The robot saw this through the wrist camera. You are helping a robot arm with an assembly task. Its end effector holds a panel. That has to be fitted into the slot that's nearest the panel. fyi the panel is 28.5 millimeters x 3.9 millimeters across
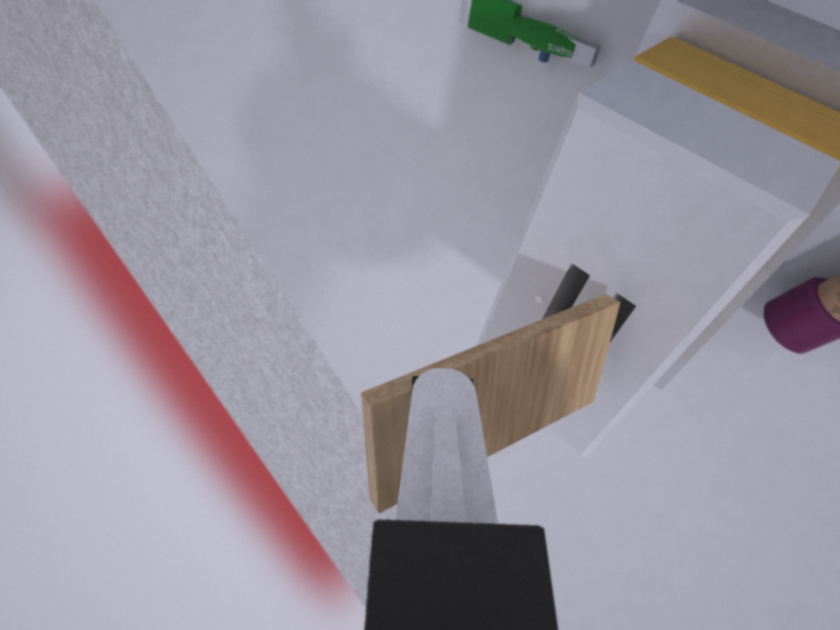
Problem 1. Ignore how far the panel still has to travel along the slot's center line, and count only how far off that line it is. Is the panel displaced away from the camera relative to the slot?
No
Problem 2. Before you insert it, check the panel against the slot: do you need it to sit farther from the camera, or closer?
Farther
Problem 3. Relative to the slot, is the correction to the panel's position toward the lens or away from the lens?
Away from the lens
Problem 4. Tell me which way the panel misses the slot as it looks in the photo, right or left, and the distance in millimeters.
Right, 1.9 millimeters
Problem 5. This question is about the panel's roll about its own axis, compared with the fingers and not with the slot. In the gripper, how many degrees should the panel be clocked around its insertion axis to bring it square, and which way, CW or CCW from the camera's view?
12° CW
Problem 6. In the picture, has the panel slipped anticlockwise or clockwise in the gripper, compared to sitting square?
anticlockwise
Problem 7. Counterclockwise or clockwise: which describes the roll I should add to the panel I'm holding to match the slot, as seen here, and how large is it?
Clockwise, 17°.
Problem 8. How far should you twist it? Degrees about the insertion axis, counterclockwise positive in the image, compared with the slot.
-17
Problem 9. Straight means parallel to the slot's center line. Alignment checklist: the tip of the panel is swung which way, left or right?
right
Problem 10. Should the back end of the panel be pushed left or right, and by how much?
Right, 18°
